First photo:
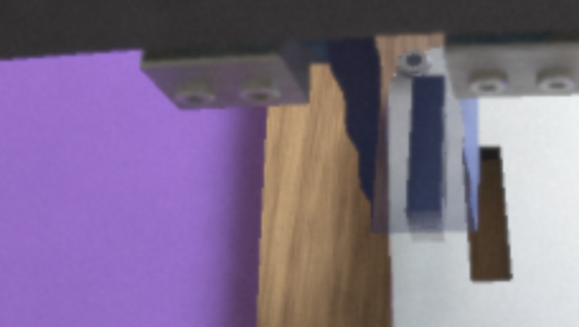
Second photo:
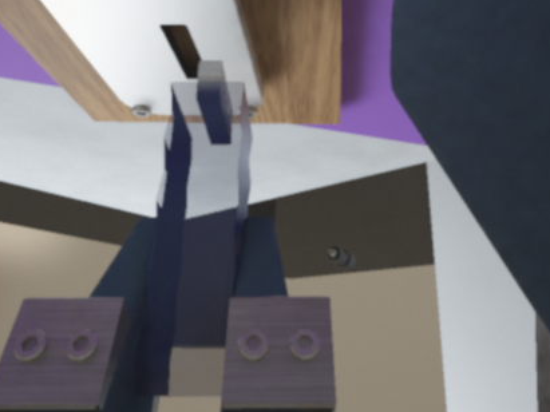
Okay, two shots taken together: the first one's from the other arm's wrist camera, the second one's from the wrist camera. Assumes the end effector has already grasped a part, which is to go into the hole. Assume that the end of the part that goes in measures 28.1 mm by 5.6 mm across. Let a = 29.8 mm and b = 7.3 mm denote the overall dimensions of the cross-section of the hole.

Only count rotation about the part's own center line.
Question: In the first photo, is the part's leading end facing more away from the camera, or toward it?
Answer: Away
